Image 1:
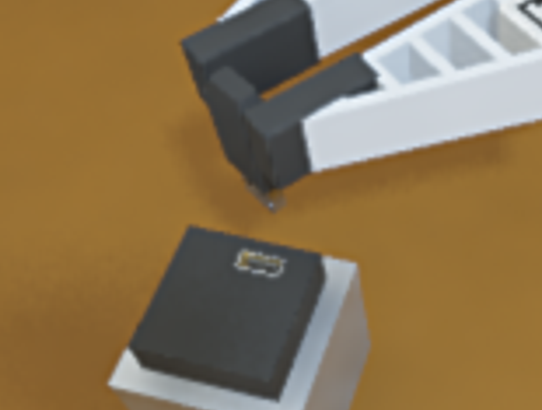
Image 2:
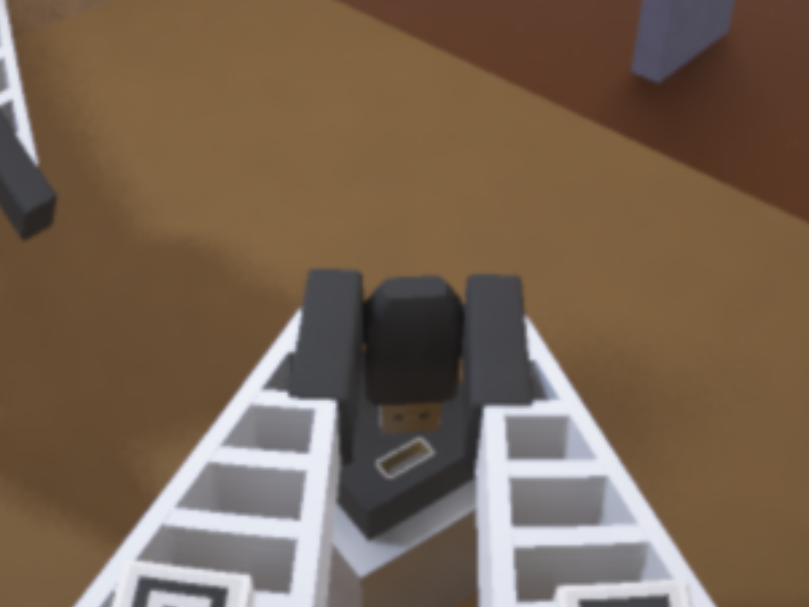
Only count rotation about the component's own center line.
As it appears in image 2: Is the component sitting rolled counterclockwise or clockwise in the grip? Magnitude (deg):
counterclockwise, 8°
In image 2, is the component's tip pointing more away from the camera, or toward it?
away
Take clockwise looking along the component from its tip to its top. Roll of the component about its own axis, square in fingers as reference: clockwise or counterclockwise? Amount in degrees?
clockwise, 8°
